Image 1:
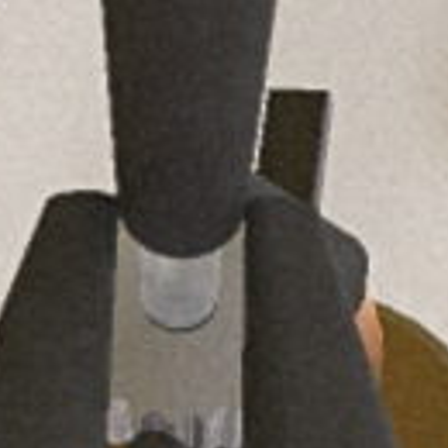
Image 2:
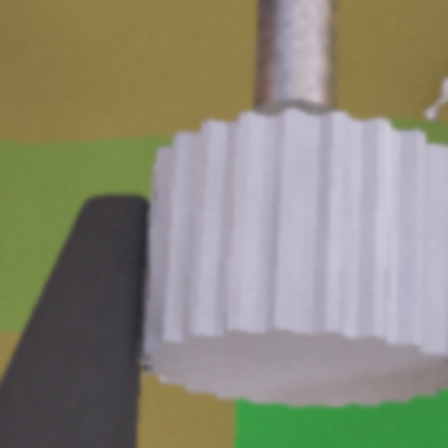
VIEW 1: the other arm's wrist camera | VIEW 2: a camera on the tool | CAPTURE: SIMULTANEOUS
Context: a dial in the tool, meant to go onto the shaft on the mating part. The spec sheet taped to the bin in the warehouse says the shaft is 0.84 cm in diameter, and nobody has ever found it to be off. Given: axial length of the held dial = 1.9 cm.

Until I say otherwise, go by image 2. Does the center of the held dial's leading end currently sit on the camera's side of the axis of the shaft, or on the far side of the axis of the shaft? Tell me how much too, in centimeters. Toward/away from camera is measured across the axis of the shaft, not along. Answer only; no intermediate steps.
0.00 cm

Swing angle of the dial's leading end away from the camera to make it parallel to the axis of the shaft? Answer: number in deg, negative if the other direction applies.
-1

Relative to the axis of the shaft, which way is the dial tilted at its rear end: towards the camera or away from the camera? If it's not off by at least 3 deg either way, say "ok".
ok

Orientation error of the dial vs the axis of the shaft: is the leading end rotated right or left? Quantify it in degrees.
Right, 1 deg

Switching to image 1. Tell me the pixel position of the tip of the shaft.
(179, 292)

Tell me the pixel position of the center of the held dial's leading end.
(180, 297)

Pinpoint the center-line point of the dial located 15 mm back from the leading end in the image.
(180, 339)

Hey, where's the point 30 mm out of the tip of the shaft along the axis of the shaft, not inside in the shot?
(176, 368)

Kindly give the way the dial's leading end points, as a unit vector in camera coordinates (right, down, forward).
[-0.01, -0.34, -0.94]

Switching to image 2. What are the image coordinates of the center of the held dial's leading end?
(309, 176)

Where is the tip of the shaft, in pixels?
(294, 117)

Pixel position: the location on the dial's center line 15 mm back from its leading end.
(303, 326)

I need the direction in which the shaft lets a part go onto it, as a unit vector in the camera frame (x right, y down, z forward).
[0.03, -0.97, 0.26]

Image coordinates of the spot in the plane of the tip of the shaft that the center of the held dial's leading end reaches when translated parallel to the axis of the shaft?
(310, 117)

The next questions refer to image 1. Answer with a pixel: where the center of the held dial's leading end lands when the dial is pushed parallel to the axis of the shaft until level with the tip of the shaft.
(180, 278)
